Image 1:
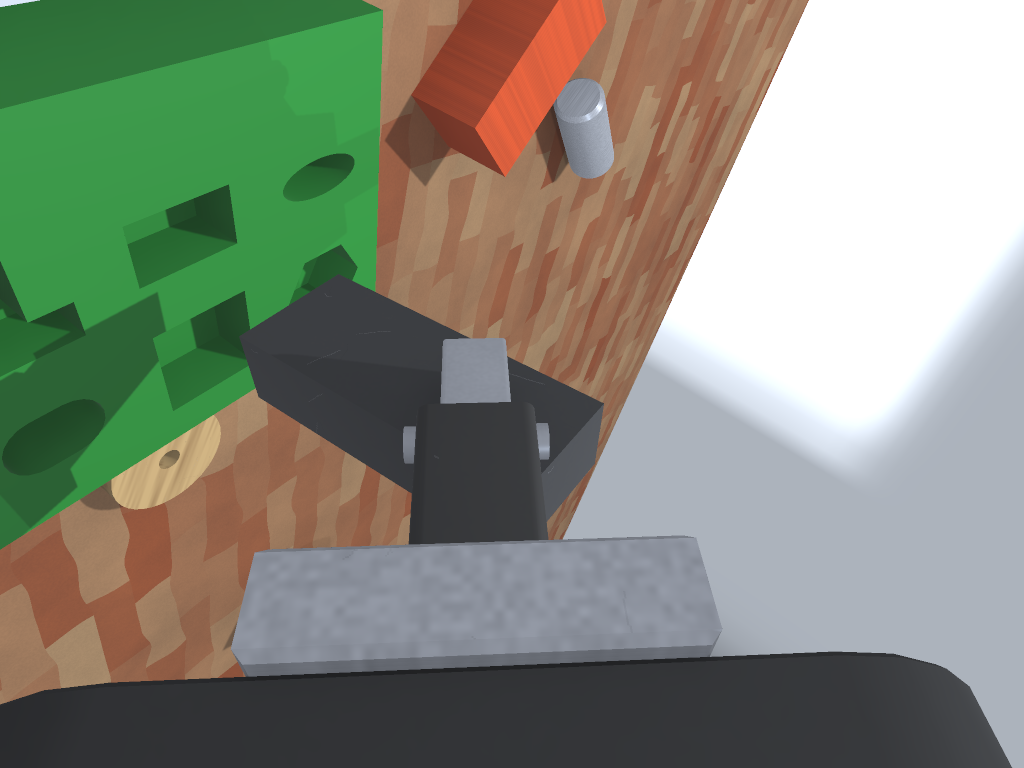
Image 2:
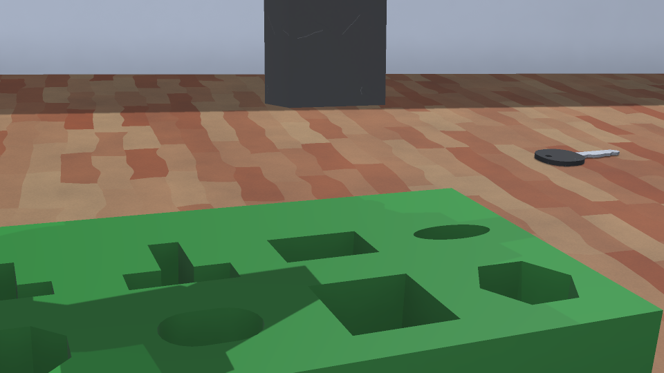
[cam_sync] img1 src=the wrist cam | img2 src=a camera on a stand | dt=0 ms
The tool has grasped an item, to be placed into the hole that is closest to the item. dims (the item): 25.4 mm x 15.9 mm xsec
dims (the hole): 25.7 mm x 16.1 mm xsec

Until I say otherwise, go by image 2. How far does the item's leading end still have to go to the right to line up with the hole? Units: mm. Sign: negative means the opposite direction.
+1.1

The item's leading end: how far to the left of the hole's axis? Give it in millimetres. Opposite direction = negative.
+1.1

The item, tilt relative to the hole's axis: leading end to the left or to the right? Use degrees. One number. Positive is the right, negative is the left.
+3

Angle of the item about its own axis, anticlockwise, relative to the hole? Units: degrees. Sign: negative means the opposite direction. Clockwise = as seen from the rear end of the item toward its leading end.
+3

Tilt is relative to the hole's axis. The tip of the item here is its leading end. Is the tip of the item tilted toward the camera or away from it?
toward

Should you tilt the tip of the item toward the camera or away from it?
away

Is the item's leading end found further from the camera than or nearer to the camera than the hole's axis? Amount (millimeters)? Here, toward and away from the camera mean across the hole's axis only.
2.9 mm nearer
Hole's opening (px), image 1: (184, 235)
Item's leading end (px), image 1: (299, 334)
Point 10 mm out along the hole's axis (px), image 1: (214, 256)
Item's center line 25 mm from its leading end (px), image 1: (389, 384)
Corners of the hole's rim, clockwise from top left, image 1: (122, 226), (228, 184), (237, 243), (139, 288)
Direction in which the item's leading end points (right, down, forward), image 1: [-0.81, -0.41, 0.41]
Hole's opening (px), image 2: (322, 246)
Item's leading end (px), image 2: (324, 104)
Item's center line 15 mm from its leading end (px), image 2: (324, 42)
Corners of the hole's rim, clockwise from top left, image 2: (266, 240), (354, 231), (379, 252), (287, 262)
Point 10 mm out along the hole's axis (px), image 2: (324, 210)
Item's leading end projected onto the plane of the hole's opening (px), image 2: (318, 249)
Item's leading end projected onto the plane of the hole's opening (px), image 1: (178, 248)
